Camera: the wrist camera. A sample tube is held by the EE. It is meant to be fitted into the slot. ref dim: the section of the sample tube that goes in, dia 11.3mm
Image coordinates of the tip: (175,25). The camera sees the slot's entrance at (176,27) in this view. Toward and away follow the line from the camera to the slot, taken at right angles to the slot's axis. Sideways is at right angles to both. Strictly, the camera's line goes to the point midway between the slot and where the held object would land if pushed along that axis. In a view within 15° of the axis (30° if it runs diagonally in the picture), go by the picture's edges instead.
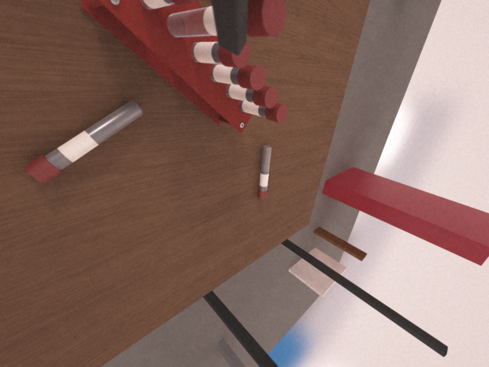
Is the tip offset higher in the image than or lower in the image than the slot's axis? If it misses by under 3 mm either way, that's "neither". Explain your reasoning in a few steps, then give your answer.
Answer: Tip at (175,25), slot at (176,27)
Gap along the axis ≈ 1.4 mm
Pushed straight in, it lands at (174,25)
Its miss has a component of 1.6 px toward the top of the picture
Scale that way ≈ 2.13 px/mm
Offset = 1.6 / 2.13 = 0.8 mm
Answer: neither

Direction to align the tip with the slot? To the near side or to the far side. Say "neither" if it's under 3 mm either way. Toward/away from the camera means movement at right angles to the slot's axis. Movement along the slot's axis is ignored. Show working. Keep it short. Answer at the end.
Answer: Tip at (175,25), slot at (176,27)
Gap along the axis ≈ 1.4 mm
Pushed straight in, it lands at (174,25)
Its miss has a component of 1.8 px to the near side
Scale that way ≈ 1.51 px/mm
Offset = 1.8 / 1.51 = 1.2 mm
Answer: neither
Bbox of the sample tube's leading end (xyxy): [166, 14, 183, 36]
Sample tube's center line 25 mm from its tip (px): (199,23)
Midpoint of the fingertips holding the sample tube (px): (244,21)
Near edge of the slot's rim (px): (167,28)
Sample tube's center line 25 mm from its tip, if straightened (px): (199,23)
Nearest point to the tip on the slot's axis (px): (177,27)
